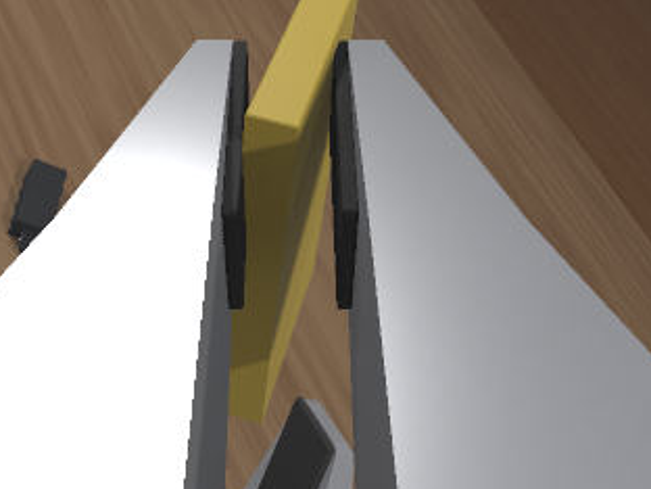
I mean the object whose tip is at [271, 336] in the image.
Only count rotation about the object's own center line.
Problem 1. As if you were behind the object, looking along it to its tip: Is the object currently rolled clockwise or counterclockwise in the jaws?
clockwise
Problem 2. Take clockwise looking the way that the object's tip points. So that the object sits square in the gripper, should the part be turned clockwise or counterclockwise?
counterclockwise
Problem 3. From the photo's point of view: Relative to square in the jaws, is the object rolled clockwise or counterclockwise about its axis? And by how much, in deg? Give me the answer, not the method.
15.7 deg clockwise
